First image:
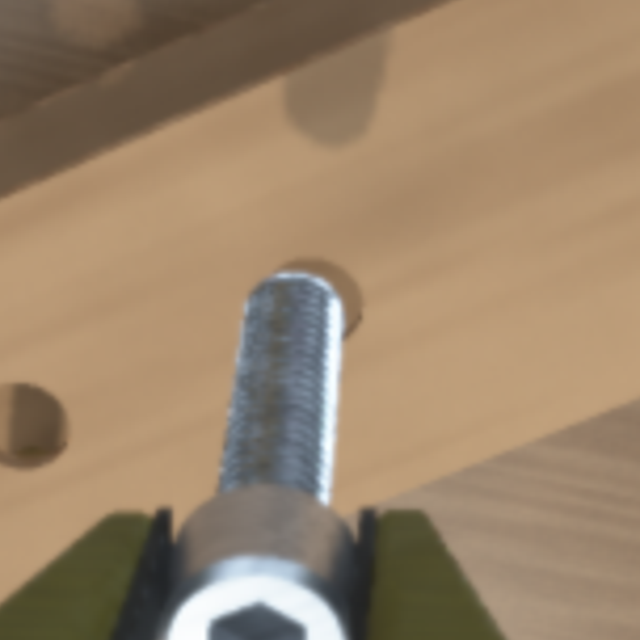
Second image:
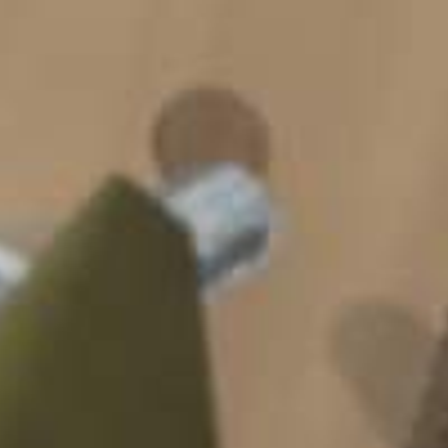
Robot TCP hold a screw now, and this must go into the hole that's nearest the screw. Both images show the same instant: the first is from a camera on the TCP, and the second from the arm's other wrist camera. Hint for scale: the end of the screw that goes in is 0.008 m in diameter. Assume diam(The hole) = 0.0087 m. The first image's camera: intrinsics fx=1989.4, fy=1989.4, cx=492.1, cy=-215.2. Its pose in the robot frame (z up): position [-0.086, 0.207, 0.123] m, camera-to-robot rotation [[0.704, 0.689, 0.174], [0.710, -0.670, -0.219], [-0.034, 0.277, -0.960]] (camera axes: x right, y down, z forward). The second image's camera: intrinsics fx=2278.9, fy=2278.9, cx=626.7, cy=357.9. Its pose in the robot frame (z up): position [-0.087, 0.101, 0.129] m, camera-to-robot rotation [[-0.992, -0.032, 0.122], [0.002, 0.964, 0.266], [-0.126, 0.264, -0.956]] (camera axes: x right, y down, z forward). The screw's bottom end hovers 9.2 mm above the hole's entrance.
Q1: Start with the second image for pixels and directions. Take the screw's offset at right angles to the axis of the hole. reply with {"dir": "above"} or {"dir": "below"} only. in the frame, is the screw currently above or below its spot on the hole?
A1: {"dir": "below"}

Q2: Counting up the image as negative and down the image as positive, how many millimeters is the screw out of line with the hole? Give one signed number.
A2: +3.2 mm
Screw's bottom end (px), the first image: [294, 311]
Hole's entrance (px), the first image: [312, 304]
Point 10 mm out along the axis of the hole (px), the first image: [297, 370]
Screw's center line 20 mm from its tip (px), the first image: [275, 478]
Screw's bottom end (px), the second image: [224, 219]
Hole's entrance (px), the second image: [211, 146]
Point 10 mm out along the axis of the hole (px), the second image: [166, 173]
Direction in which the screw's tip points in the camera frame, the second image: [0.21, -0.26, 0.94]
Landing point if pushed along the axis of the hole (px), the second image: [262, 193]
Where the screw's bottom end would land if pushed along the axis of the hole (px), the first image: [308, 252]
